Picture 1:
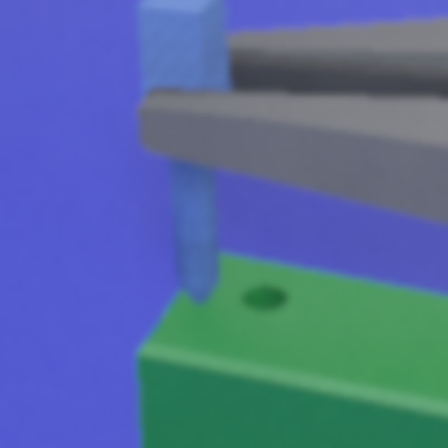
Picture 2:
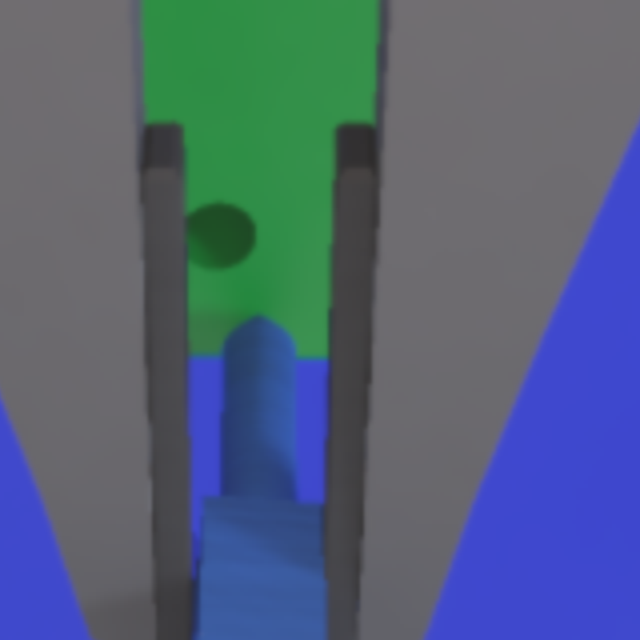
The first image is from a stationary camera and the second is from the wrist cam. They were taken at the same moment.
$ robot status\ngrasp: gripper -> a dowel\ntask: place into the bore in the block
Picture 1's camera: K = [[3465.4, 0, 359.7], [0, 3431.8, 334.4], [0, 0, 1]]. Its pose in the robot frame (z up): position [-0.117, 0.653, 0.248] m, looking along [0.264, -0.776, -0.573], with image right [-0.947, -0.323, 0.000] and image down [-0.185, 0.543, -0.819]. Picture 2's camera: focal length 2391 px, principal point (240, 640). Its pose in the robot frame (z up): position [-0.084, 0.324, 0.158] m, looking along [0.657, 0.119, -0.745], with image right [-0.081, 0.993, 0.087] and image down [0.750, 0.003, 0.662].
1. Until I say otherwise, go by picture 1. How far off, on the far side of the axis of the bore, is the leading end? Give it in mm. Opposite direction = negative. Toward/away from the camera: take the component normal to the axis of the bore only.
-0.7
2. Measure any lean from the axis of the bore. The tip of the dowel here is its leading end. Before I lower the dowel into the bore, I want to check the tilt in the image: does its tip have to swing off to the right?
No
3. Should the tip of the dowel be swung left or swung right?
It should be swung left.
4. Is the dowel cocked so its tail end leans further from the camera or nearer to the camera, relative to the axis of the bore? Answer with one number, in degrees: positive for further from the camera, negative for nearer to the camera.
6
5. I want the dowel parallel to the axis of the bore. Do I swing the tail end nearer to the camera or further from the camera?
Nearer
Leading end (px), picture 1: (200, 301)
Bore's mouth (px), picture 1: (264, 298)
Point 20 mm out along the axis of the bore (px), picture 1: (261, 153)
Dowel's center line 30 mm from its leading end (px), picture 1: (185, 68)
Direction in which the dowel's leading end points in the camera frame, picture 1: [0.03, 0.88, 0.48]
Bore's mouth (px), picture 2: (217, 236)
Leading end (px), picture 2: (259, 323)
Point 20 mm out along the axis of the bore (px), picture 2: (243, 412)
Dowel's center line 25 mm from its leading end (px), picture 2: (257, 571)
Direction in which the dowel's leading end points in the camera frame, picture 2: [0.01, -0.71, 0.71]
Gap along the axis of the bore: 0.2 mm
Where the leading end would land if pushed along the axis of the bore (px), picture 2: (258, 321)
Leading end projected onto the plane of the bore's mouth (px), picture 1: (200, 303)
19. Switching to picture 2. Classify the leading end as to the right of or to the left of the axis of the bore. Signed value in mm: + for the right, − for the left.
1.9
